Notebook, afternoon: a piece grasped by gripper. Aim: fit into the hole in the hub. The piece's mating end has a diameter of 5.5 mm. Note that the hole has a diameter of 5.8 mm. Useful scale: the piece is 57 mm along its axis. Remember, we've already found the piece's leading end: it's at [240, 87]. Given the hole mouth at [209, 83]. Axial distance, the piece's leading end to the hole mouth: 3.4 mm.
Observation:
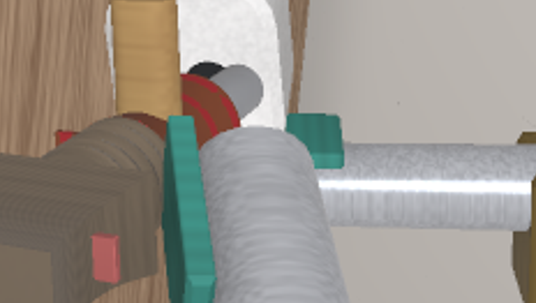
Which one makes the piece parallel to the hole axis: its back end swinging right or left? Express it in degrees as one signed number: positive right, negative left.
16
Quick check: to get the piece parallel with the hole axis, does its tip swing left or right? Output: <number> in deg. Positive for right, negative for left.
-16
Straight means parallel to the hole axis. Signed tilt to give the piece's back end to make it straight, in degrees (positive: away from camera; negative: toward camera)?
+8°
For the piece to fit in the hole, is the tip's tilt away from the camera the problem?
Yes
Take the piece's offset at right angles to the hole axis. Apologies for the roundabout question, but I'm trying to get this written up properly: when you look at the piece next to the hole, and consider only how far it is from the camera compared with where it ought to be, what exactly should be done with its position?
Move it farther from the camera
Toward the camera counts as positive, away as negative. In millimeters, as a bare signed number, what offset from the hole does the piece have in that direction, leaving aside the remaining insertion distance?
3
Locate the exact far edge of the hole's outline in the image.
[204, 104]
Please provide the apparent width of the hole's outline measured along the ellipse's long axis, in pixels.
50
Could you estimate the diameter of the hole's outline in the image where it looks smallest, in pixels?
43
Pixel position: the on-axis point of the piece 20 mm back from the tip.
[170, 140]
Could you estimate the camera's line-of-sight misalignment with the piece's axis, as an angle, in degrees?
26
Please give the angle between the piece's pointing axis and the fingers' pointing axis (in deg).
35
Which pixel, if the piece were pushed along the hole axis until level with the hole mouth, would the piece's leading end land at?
[243, 73]
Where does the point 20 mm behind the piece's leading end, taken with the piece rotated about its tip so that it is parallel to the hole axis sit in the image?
[219, 185]
